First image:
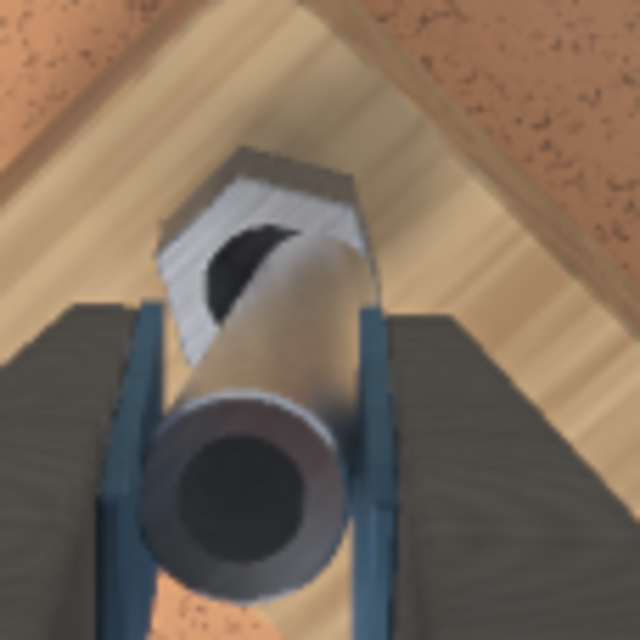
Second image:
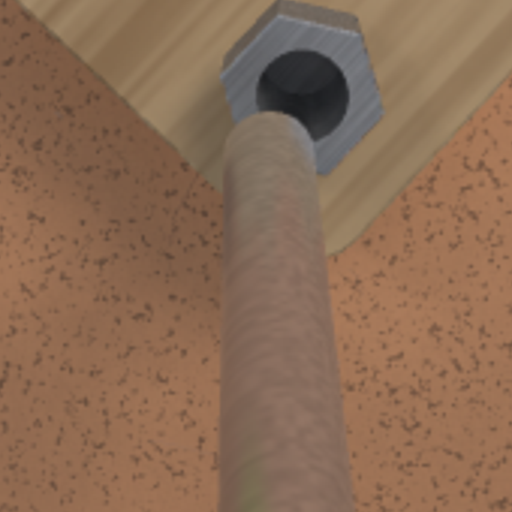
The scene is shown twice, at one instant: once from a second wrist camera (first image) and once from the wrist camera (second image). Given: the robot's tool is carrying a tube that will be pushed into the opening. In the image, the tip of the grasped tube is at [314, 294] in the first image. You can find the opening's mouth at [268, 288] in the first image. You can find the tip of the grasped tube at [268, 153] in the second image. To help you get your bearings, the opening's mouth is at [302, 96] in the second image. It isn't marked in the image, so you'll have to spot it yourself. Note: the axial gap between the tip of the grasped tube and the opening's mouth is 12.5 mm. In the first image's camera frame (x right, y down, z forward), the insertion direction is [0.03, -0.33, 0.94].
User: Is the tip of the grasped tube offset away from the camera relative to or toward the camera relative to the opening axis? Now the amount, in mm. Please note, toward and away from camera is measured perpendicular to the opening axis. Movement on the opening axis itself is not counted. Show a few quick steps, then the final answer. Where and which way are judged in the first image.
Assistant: The first image: tip at [314, 294], opening at [268, 288]
The second image: tip at [268, 153], opening at [302, 96]
Let g be the gap along the axis, d the offset away from the first image's camera, and s the offset to the right in the first image
s ≈ 4.3 mm
In the first image it looks 0.3 mm out along the axis: 0.31 g + 0.95 d - 0.03 s = 0.3
In the second image it looks 6.7 mm out along the axis: 0.27 g - 0.96 d - 0.02 s = 6.7
Solving: g = 12.4 mm, d = -3.6 mm
Answer: toward, 3.6 mm

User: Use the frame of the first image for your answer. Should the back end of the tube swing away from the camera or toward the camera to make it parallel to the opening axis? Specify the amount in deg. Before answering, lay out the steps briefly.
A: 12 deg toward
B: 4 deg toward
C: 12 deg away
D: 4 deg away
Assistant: Tip at [314, 294]
50 mm back along its center line: [287, 371]
If it were straight, that would be at [312, 511]
The difference has a component of 132.4 px toward the camera
At about 13.07 px/mm, that's 132.4 / 13.07 = 10.1 mm
Its back end leans asin(10.1 / 50) = 12° that way, so its tip points away from the camera
Answer: C

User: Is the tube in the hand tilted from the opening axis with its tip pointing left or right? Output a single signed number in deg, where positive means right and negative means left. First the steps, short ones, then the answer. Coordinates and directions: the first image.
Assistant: Tip at [314, 294]
50 mm back along its center line: [287, 371]
If it were straight, that would be at [312, 511]
The difference has a component of 31.2 px left
At about 14.05 px/mm, that's 31.2 / 14.05 = 2.2 mm
Its back end leans asin(2.2 / 50) = 3° that way, so its tip points right
Answer: 3
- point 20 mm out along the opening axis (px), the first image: [264, 357]
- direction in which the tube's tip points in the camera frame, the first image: [0.06, -0.13, 0.99]
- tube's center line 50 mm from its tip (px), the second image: [283, 453]
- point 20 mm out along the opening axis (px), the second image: [303, 143]
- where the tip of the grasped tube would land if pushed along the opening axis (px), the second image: [270, 123]
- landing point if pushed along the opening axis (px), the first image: [315, 254]

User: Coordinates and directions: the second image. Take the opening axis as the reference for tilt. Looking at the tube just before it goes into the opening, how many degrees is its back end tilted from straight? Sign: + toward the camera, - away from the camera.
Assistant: -12°
